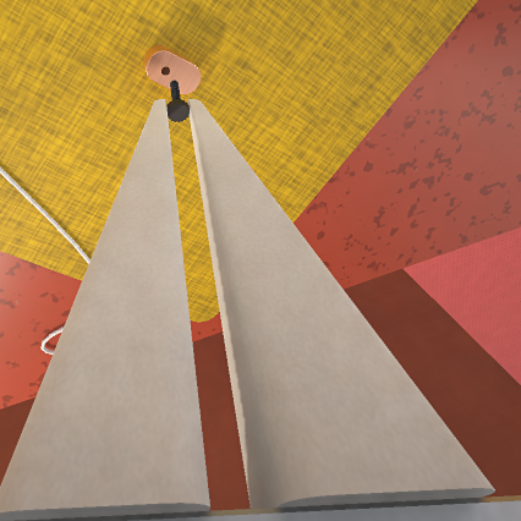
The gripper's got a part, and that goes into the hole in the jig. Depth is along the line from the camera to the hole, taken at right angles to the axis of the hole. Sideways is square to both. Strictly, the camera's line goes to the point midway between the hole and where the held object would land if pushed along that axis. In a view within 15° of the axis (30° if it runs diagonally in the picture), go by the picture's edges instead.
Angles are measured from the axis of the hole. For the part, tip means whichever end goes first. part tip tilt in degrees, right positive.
13

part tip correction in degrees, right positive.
-13

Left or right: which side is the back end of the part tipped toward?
Left

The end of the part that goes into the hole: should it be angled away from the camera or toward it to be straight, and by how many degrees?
Away from the camera, 9°

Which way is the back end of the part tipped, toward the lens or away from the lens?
Away from the lens

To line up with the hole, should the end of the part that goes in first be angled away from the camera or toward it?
away
